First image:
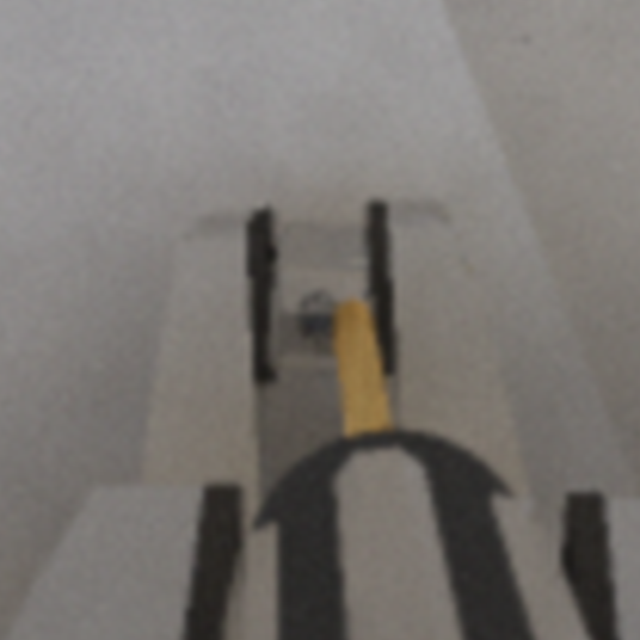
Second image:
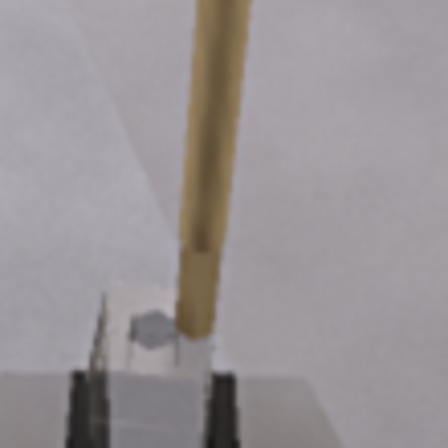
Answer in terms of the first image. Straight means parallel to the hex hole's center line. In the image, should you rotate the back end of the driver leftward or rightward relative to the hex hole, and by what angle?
Leftward, 2°

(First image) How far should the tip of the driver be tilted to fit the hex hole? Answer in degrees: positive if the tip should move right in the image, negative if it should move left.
+2°

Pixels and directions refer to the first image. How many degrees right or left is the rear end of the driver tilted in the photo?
2° right.

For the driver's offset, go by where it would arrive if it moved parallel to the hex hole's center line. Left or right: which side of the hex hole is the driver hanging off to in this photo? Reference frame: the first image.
right

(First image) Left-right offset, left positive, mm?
-3.2 mm

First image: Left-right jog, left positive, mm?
3.2 mm
